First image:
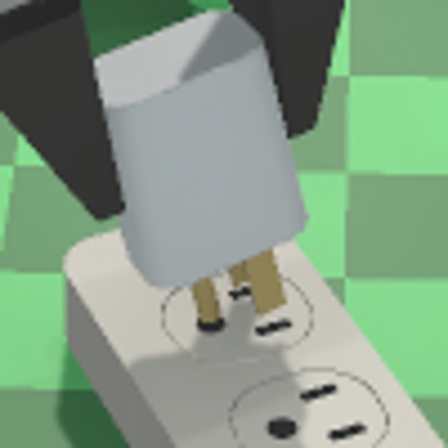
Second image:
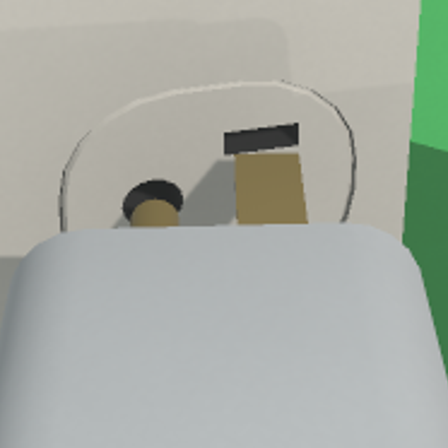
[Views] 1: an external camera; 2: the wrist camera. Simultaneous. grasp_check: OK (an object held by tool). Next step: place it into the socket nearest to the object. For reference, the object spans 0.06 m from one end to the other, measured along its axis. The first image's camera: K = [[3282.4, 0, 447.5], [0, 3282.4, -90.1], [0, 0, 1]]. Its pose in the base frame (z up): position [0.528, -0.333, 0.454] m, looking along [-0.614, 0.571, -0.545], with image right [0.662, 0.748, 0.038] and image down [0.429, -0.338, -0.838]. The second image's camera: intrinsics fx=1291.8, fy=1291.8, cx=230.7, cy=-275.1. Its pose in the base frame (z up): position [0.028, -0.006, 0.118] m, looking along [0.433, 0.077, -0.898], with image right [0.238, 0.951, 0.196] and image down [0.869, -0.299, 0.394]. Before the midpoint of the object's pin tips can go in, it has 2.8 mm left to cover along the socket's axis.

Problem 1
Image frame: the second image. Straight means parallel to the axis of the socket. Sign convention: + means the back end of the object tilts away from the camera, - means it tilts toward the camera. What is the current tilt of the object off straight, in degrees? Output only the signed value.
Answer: -11
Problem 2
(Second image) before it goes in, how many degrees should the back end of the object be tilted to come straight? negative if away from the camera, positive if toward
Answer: -11°
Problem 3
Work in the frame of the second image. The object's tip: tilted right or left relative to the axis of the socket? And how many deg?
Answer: right, 8°
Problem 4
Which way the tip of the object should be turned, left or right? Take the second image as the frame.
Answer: It should be turned to the left.
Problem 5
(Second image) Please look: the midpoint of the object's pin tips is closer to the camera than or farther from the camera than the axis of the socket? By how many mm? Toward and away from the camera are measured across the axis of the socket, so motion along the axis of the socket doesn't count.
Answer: 0.0 mm
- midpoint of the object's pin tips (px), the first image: (237, 305)
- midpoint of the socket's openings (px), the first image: (237, 315)
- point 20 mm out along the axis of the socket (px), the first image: (237, 238)
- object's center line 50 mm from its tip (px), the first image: (180, 101)
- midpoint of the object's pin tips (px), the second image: (214, 216)
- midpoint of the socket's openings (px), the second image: (210, 195)
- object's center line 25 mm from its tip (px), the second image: (218, 408)
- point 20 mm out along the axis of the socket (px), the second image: (252, 361)
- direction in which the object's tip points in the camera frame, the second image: [-0.02, -0.25, 0.97]
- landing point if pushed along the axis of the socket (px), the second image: (209, 195)
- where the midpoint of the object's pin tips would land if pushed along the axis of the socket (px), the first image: (237, 316)
